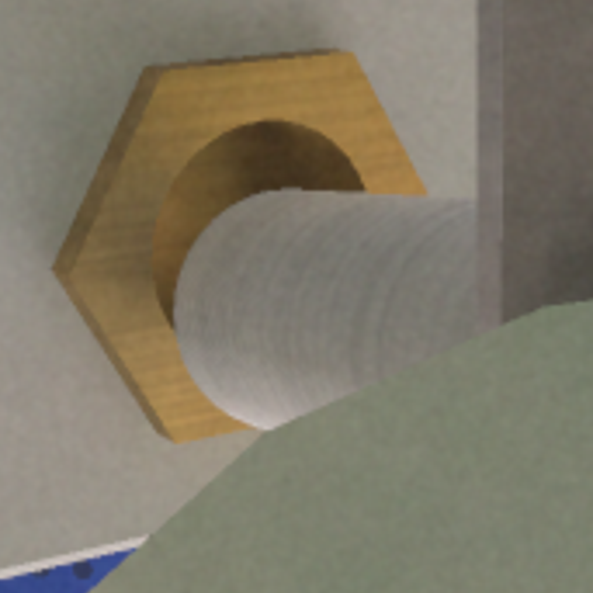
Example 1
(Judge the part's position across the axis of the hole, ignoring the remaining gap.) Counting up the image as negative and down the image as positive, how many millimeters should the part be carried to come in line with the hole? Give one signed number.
-4.2 mm

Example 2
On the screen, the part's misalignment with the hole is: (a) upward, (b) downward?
(b) downward

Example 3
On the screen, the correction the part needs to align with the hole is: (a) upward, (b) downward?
(a) upward

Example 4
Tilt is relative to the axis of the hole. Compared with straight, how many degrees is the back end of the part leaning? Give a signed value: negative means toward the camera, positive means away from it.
-11°

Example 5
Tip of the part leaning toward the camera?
No

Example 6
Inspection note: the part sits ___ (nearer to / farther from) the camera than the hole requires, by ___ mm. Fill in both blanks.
Nearer to, 2.3 mm

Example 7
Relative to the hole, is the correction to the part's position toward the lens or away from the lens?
Away from the lens

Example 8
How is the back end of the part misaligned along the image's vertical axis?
Tilted up

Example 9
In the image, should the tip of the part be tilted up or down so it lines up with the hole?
up
